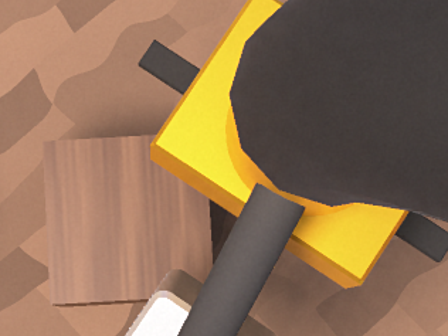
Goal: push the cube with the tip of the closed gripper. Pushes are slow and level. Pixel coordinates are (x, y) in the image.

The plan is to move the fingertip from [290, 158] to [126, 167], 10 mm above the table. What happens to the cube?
It slides, and turns counterclockwise by about 50° (seen from above).
